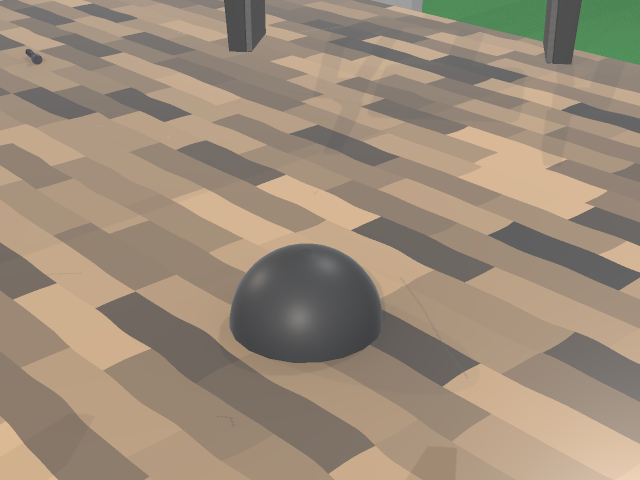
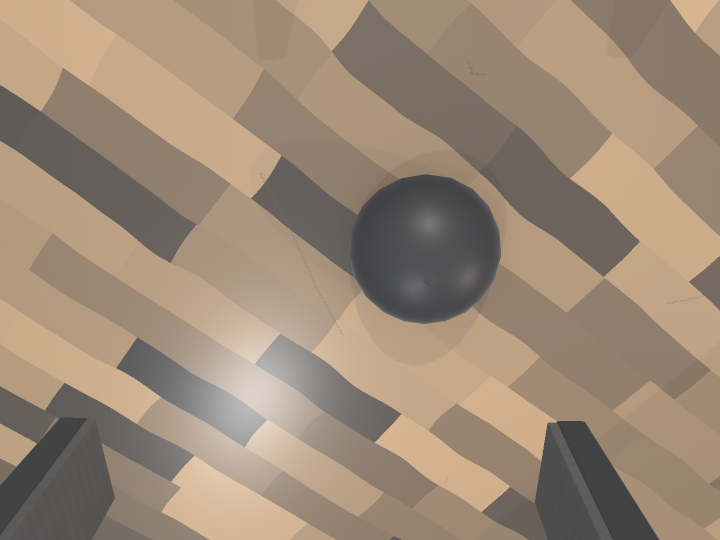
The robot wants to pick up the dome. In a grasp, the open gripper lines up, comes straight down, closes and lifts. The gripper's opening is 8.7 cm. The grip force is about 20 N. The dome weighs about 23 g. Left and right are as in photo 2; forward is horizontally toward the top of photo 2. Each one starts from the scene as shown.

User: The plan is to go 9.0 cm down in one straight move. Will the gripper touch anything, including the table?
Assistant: Yes

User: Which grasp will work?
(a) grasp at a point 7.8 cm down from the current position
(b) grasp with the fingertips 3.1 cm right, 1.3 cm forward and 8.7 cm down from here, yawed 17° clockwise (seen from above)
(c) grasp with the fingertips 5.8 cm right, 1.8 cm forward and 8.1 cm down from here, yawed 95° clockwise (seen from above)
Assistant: (b)

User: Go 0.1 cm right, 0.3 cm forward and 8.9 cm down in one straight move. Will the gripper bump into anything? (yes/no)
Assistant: yes

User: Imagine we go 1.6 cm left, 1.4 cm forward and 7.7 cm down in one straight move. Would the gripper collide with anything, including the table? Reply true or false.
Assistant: true
